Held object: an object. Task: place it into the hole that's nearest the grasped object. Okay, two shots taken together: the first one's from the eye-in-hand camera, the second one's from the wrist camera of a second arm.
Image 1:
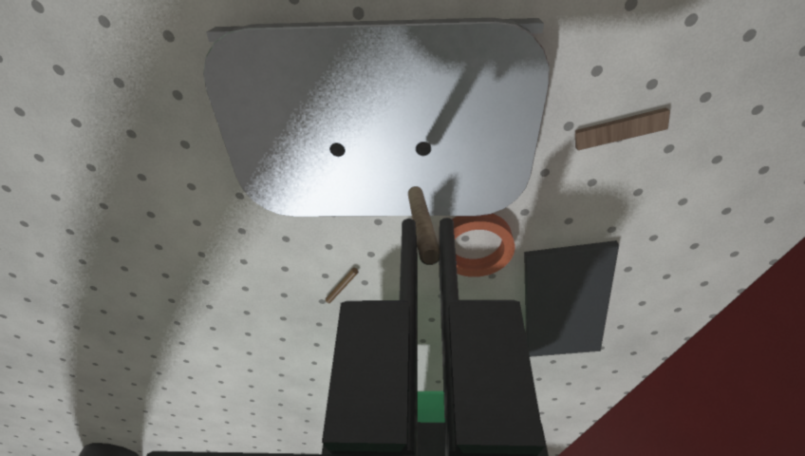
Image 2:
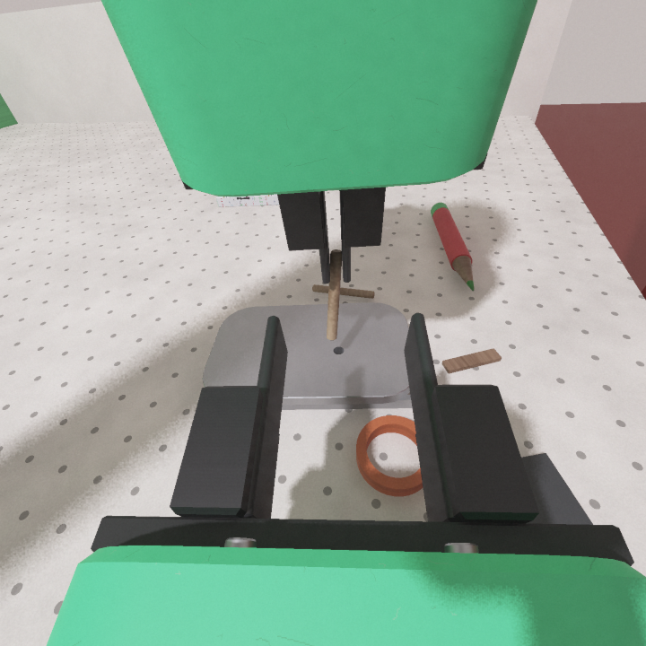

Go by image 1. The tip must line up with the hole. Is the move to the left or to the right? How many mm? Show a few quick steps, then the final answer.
Tip at (415, 192), hole at (423, 148)
Gap along the axis ≈ 17.6 mm
Pushed straight in, it lands at (415, 167)
Its miss has a component of 7.4 px to the left
Scale that way ≈ 2.65 px/mm
Offset = 7.4 / 2.65 = 2.8 mm
Answer: Right, 2.8 mm

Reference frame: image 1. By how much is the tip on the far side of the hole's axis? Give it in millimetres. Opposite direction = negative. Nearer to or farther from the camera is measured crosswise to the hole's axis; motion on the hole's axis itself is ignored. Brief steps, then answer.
Image 1: tip at (415, 192), hole at (423, 148)
Image 2: tip at (331, 338), hole at (338, 350)
Let g be the gap along the axis, d the offset away from image 1's camera, and s the offset to the right in image 1
s ≈ -2.8 mm
In image 1 it looks 15.0 mm out along the axis: 0.46 g + 0.89 d + 0.02 s = 15.0
In image 2 it looks 6.4 mm out along the axis: 0.68 g - 0.73 d - 0.04 s = 6.4
Solving: g = 17.6 mm, d = 7.8 mm
Answer: 7.8

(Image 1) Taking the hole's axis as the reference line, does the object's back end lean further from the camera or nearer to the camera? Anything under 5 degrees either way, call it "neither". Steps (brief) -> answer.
If it were straight, the object would be seen about 34° from end-on
It's seen about 20° from end-on
Its back end leans 34 - 20 = 14° nearer to the camera, so its tip points further from the camera
Answer: Nearer

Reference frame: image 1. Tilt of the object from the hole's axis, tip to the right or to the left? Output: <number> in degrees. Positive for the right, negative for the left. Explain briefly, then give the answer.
Tip at (415, 192)
30 mm back along its center line: (423, 229)
If it were straight, that would be at (413, 250)
The difference has a component of 9.9 px to the right
At about 3.5 px/mm, that's 9.9 / 3.5 = 2.8 mm
Its back end leans asin(2.8 / 30) = 5° that way, so its tip points to the left
Answer: -5

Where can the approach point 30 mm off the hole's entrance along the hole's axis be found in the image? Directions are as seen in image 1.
(423, 194)

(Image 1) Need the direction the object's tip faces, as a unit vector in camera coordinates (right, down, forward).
[-0.05, -0.42, 0.91]

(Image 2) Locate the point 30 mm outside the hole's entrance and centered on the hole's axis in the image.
(336, 310)

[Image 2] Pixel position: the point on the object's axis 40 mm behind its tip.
(335, 263)

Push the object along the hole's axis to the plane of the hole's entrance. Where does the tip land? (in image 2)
(333, 361)

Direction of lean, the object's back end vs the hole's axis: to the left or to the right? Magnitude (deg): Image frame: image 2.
Right, 6 degrees

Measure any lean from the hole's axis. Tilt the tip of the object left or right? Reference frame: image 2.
Right
